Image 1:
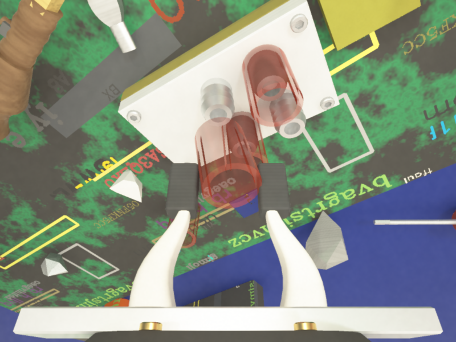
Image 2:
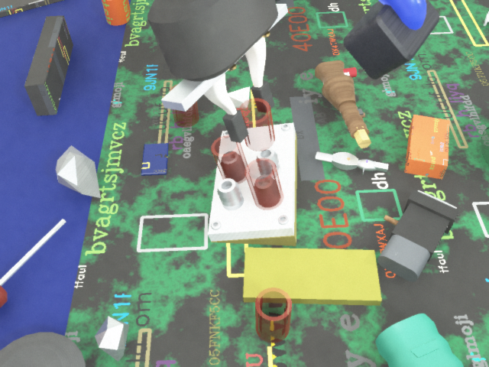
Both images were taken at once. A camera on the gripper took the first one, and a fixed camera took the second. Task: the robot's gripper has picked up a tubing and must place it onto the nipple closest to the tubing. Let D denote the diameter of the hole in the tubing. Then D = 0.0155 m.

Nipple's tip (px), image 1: [218, 115]
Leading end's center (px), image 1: [219, 138]
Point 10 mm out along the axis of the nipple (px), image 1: [219, 130]
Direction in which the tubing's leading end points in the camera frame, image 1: [-0.17, -0.63, 0.76]
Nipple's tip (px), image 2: [265, 153]
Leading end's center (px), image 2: [260, 139]
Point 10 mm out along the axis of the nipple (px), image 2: [262, 143]
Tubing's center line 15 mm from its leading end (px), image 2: [257, 125]
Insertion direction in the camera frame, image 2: [0.22, 0.64, 0.74]
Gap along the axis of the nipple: 13.0 mm
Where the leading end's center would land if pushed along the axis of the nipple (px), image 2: [263, 152]
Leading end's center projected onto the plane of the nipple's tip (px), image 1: [217, 118]

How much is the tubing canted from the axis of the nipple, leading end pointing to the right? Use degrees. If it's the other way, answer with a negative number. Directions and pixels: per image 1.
-5.7

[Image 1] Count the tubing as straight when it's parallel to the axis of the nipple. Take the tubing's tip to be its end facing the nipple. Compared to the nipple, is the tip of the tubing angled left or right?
Left.

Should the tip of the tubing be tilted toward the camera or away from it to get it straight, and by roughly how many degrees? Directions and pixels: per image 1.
Toward the camera, 8.7°

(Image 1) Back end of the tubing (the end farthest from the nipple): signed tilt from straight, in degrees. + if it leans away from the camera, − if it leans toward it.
-8.7°

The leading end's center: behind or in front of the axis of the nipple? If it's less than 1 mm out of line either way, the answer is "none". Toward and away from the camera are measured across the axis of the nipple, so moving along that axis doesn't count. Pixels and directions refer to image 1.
Behind

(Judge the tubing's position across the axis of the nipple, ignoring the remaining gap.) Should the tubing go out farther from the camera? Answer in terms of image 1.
No

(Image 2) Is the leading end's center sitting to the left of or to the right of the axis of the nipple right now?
Left

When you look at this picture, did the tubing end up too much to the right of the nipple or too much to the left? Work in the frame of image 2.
left
